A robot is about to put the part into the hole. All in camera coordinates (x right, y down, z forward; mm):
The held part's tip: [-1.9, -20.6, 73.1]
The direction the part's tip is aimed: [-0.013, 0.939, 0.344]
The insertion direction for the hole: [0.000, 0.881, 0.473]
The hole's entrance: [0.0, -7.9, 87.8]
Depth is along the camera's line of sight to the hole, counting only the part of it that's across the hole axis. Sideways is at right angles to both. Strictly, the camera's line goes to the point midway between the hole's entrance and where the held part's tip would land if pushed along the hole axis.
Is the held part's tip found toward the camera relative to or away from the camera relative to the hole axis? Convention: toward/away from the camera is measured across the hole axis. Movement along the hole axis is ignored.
toward

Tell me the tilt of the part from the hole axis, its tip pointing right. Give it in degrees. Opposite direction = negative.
-1

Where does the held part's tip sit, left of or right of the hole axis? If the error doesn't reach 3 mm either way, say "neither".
neither

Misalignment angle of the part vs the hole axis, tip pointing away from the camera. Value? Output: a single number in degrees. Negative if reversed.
-8
